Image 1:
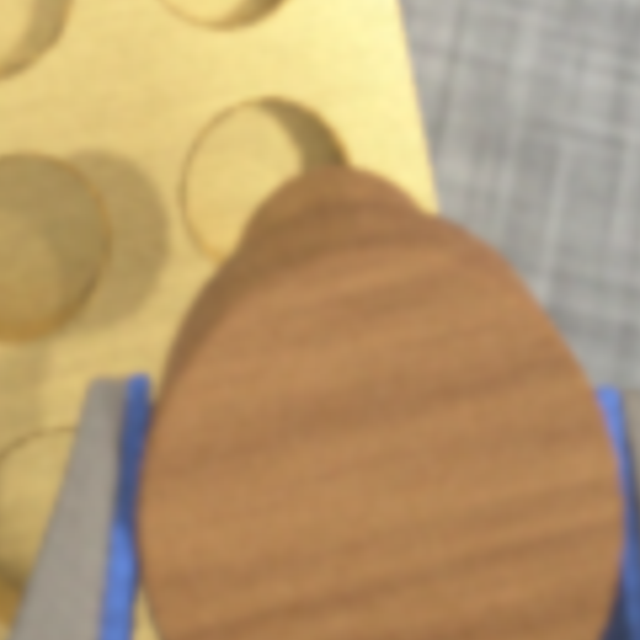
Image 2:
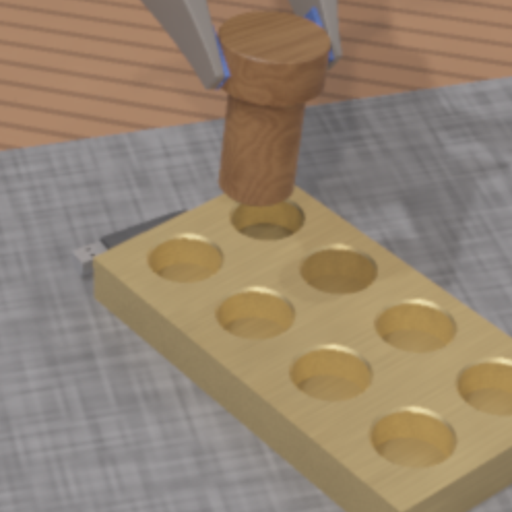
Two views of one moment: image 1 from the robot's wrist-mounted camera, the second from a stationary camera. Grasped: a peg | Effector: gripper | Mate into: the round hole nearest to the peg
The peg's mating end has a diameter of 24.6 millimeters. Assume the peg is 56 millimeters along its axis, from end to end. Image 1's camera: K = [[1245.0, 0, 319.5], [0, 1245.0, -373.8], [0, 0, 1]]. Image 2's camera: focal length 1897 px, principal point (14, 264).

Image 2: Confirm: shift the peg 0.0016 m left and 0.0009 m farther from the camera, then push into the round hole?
No. That move goes the wrong way. Tilt the peg's back end 4 degrees left and 6 degrees closer to the camera, pivoting on its tip. Shift the peg 0.0016 m right and 0.0009 m farther from the camera. Then guide it straight in.
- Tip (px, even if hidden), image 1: (337, 275)
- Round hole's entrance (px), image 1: (268, 190)
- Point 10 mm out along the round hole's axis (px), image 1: (276, 203)
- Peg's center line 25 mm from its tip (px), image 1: (352, 355)
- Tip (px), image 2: (255, 189)
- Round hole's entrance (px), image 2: (255, 313)
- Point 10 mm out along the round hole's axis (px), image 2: (256, 290)
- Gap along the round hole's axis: 0.0534 m
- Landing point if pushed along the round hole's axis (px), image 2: (250, 314)
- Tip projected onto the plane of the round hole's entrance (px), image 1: (280, 190)

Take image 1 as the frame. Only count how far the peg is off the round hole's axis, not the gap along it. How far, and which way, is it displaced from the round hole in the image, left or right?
1.8 mm right

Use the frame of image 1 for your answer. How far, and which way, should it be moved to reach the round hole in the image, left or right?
1.8 mm left
